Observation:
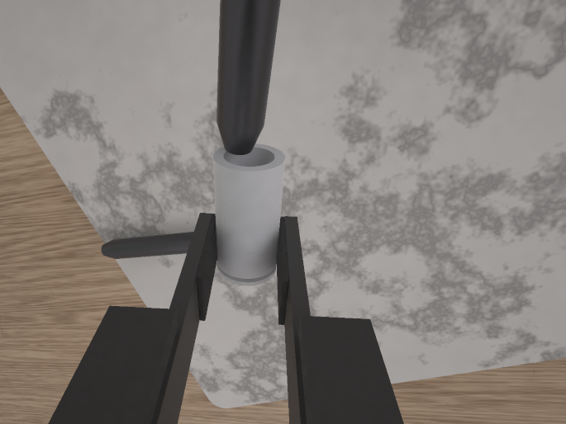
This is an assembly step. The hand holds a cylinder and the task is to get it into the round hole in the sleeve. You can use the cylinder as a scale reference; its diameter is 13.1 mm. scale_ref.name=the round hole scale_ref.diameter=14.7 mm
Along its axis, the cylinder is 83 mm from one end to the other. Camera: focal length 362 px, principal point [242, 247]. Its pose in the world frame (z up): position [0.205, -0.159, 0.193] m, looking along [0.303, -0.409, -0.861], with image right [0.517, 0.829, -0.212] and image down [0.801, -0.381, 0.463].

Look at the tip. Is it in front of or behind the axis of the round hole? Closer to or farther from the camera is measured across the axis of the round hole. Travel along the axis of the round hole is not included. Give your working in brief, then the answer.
Tip at [238, 147], round hole at [249, 156]
Gap along the axis ≈ 1.6 mm
Pushed straight in, it lands at [238, 152]
Its miss has a component of 3.3 px away from the viewer
Scale that way ≈ 1.33 px/mm
Offset = 3.3 / 1.33 = 2.5 mm
Final answer: behind
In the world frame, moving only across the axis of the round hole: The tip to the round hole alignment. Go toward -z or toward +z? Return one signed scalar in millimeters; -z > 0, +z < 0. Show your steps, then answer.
Move to the right ≈ 3.1 mm, along [0.53, 0.83, -0.21]
Move away from the viewer ≈ -2.5 mm, along [-0.23, -0.10, -0.97]
z: 3.1 × -0.21 + -2.5 × -0.97 = 1.8 mm
Final answer: -1.8
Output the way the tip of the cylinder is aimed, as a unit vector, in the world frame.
[0.73, -0.62, -0.27]
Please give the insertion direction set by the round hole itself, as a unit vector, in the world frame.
[0.82, -0.56, -0.13]
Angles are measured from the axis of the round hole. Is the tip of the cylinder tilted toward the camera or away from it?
away
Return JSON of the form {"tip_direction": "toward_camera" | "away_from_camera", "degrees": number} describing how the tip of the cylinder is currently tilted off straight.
{"tip_direction": "away_from_camera", "degrees": 9}
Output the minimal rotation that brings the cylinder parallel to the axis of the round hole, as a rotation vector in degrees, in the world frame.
[-4, -7, 6]
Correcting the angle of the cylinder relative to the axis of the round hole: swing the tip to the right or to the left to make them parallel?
right
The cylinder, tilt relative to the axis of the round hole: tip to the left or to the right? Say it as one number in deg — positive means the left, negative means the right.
+4
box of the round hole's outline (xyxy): [223, 146, 274, 166]
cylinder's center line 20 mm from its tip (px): [244, 75]
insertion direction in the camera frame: [-0.01, 0.81, 0.59]
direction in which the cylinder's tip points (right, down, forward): [-0.08, 0.70, 0.71]
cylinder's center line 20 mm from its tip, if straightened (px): [238, 71]
